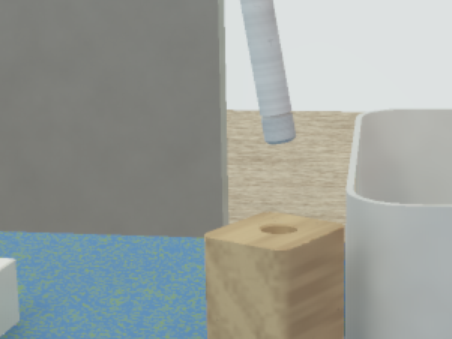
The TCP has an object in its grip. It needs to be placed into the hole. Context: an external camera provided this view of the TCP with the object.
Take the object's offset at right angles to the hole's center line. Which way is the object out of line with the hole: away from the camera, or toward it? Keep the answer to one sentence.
It is out of line toward the camera.
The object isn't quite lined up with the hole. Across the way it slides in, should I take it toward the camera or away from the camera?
away
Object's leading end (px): (281, 141)
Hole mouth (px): (279, 228)
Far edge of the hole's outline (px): (279, 223)
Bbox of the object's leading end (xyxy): [268, 138, 293, 144]
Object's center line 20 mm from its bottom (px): (269, 74)
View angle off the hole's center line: 75 deg
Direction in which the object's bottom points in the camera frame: [0.18, 0.96, 0.23]
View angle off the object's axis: 81 deg
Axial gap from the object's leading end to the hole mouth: 31.5 mm
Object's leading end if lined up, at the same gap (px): (278, 129)
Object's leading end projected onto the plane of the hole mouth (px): (281, 244)
